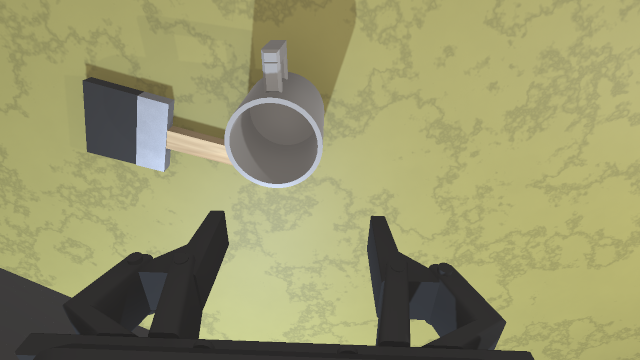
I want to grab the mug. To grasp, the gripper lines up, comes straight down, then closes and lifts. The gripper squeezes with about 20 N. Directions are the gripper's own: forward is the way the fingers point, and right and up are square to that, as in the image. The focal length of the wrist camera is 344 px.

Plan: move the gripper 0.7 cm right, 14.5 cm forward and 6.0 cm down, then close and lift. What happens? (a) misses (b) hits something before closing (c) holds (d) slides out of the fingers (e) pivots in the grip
a

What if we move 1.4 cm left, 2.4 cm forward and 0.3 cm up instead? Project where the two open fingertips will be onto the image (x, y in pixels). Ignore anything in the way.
(208, 191) and (333, 195)

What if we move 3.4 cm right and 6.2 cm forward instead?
(313, 163) and (417, 166)

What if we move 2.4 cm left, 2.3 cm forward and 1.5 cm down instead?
(193, 221) and (312, 225)

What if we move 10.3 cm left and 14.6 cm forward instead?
(144, 108) and (218, 111)

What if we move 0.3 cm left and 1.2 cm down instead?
(222, 249) and (358, 254)

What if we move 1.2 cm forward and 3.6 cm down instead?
(240, 270) and (359, 275)

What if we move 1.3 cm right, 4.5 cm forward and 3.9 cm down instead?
(275, 234) and (376, 238)

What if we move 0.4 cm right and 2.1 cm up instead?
(230, 184) and (383, 189)
